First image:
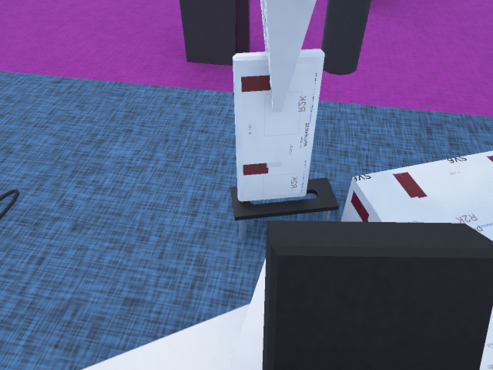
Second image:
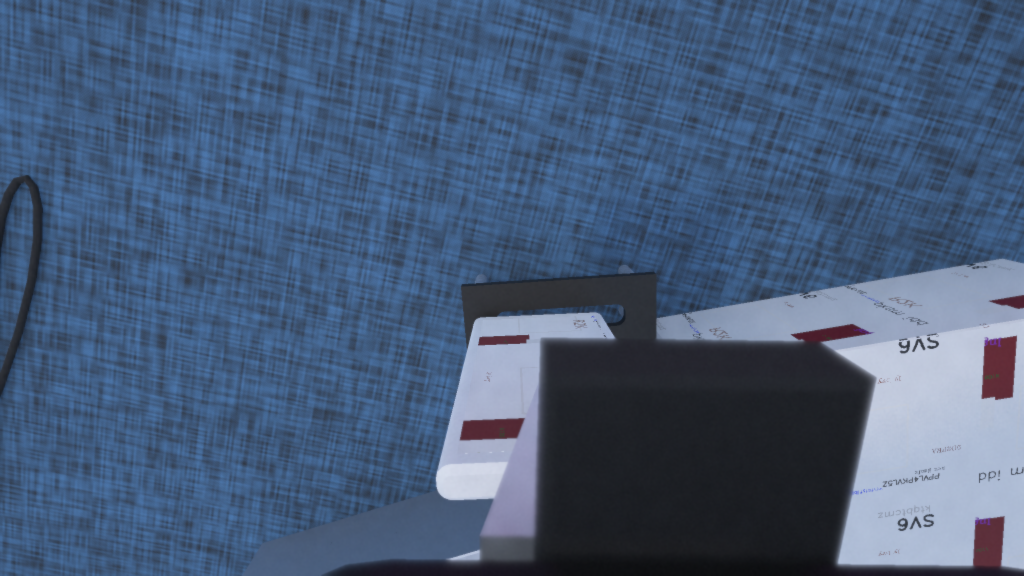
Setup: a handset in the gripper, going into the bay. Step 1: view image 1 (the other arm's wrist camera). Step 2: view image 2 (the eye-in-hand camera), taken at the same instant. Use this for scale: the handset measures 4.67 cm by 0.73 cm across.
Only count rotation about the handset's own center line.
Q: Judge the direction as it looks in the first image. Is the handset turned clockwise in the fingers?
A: no
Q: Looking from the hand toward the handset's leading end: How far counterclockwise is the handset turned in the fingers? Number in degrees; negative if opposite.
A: 3
